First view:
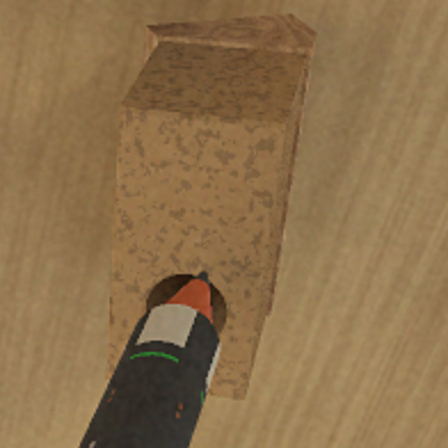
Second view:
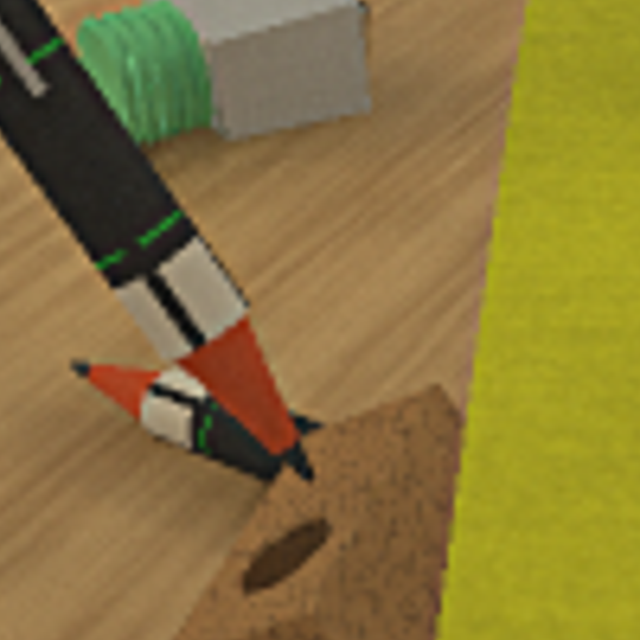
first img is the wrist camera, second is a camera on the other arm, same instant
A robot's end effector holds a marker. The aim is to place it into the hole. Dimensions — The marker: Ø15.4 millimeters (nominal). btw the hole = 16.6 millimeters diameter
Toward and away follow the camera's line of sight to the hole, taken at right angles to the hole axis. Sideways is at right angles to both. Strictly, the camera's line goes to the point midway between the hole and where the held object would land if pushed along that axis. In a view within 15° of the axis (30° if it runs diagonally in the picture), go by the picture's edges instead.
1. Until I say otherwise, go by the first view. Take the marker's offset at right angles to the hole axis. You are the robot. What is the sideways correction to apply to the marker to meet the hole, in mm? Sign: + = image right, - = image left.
-1 mm

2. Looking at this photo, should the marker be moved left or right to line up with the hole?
It should be moved left.

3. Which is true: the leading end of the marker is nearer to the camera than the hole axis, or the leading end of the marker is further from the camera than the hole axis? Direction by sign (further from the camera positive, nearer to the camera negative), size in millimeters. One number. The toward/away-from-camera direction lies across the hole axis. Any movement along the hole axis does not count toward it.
-12

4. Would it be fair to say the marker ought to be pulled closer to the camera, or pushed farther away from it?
pushed

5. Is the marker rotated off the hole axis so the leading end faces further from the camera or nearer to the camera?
Further

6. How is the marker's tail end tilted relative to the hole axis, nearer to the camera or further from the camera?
Nearer

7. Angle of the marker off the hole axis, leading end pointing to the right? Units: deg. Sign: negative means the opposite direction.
1
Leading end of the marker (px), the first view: [203, 274]
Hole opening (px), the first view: [185, 313]
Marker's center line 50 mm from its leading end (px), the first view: [151, 406]
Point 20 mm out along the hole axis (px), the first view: [166, 365]
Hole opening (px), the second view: [284, 552]
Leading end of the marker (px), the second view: [311, 480]
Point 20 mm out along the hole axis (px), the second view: [208, 454]
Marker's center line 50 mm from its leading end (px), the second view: [125, 218]
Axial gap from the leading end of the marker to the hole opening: 4 mm
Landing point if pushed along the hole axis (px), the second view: [327, 501]
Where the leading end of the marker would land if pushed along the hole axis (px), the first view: [207, 264]

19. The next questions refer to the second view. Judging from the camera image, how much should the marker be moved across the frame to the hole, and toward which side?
10 mm toward the left
